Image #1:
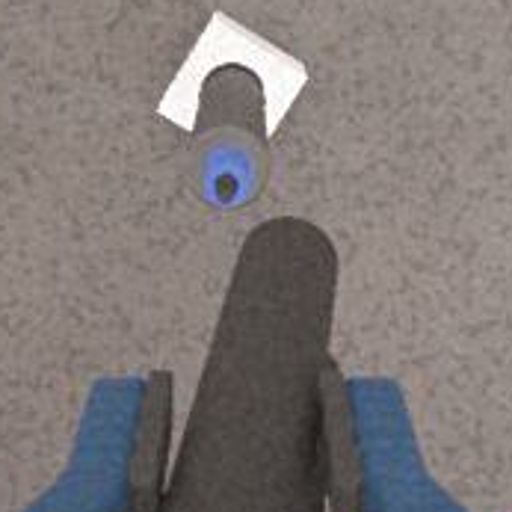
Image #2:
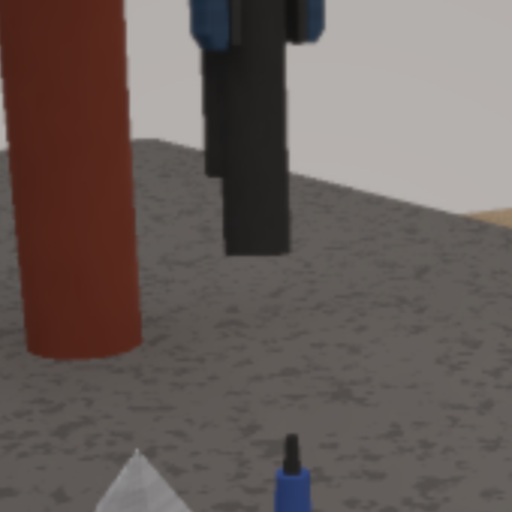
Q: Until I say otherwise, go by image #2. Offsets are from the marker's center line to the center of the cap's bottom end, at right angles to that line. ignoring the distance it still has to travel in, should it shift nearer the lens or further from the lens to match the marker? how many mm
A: further from the lens, 4.7 mm
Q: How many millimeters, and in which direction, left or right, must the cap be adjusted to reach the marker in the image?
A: 4.6 mm, right
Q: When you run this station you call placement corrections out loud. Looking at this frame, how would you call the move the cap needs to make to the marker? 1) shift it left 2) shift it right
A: 2
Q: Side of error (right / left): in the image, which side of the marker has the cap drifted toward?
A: Left
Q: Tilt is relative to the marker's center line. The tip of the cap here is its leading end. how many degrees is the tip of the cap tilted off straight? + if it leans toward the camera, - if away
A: +9°
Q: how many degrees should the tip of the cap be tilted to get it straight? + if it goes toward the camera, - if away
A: -9°
